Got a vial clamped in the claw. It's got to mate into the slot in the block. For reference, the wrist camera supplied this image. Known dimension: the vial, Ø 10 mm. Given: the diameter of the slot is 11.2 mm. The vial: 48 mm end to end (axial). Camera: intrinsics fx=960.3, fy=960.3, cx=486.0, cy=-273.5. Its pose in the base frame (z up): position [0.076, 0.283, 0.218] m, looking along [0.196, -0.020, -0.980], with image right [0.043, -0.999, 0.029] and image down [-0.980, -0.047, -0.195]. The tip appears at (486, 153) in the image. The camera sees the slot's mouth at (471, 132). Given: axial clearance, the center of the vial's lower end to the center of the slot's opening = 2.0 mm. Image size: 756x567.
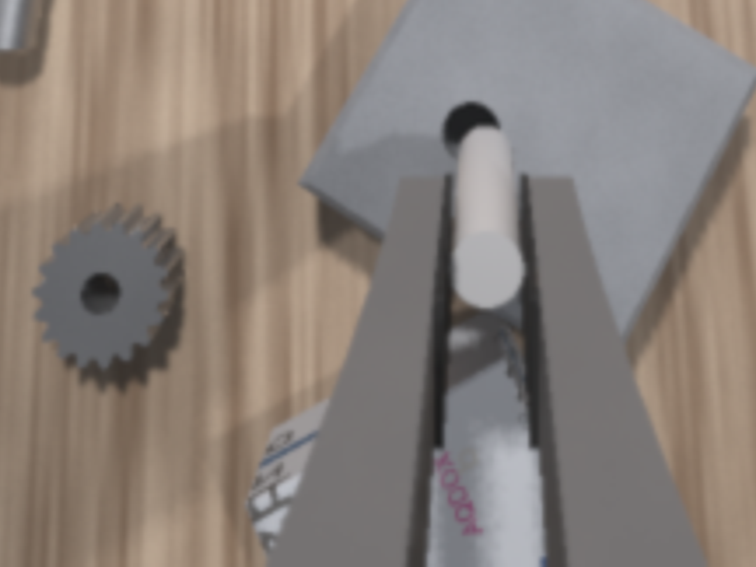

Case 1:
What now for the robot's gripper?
Tilt the vial's back end 5° up in the image, pivoting on its tip. Shift the vial 2.7 mm left and 3.2 mm up in the image. Then push it straight in.
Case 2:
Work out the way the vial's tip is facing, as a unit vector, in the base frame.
[0.09, -0.02, -1.00]
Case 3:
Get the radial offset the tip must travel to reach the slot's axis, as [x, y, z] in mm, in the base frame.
[3.1, 2.9, 0.0]
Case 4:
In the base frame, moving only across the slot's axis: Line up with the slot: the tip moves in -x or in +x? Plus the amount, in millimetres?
+x, 3.1 mm
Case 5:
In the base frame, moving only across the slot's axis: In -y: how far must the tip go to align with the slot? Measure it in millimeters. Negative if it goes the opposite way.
-2.9
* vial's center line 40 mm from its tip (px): (486, 244)
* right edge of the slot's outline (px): (500, 132)
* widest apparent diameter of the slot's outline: 62 px
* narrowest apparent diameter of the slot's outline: 58 px
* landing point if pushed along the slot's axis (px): (485, 150)
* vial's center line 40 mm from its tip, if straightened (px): (493, 218)
